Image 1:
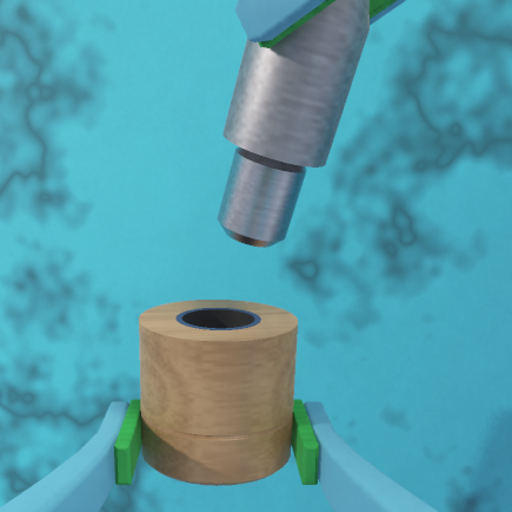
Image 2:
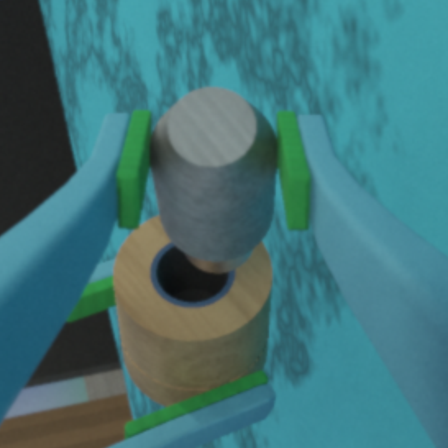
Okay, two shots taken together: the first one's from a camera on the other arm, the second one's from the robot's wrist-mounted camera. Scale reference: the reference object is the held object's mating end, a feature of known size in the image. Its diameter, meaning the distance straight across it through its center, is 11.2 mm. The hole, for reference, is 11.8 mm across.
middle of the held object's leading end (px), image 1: (248, 237)
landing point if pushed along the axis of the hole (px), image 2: (218, 287)
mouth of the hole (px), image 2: (192, 271)
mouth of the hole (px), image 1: (218, 318)
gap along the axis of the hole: 12.6 mm
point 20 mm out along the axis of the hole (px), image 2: (190, 194)
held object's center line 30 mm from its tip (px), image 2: (213, 159)
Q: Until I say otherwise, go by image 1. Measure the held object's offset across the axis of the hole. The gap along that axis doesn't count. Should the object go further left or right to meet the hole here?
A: left
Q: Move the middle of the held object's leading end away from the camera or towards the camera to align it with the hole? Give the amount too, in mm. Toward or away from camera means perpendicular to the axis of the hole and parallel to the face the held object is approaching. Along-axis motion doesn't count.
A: towards, 2.5 mm
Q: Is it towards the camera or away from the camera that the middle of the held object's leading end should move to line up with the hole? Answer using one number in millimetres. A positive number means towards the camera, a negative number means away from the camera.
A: 2.5
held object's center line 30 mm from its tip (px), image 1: (307, 33)
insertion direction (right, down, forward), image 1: [-0.02, 0.92, 0.39]
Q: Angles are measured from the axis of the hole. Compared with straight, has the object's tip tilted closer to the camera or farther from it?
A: Farther from the camera.
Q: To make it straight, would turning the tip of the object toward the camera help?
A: Yes
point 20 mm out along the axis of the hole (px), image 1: (220, 189)
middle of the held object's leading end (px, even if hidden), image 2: (218, 241)
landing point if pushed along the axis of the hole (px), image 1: (246, 315)
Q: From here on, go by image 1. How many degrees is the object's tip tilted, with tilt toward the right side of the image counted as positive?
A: -14°
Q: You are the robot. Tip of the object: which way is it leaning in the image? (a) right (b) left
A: b
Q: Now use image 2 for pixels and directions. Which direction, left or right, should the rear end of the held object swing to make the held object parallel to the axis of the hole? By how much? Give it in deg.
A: right, 1°
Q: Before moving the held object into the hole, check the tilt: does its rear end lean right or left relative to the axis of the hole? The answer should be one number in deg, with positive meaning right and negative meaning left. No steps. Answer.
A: -1
